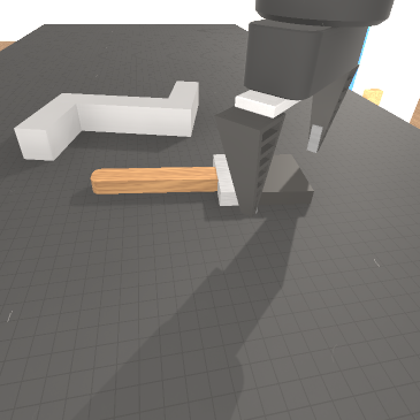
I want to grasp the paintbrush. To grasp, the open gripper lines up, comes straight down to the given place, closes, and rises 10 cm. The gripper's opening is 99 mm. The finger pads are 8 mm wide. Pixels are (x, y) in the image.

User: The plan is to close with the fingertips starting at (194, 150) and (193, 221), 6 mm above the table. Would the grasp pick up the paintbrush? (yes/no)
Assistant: yes
